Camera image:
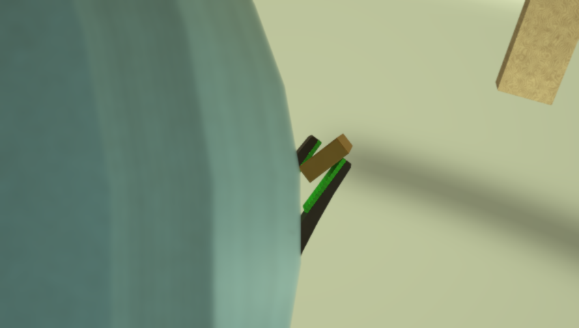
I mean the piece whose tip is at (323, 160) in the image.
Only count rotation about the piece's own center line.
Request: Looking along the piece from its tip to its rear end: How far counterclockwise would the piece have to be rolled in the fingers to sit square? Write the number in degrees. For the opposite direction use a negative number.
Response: 15

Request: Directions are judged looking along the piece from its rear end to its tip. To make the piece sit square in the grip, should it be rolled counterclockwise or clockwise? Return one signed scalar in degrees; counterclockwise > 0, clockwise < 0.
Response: -15

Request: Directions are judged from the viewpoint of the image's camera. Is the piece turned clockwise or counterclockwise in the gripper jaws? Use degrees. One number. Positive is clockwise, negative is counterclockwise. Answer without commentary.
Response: 15
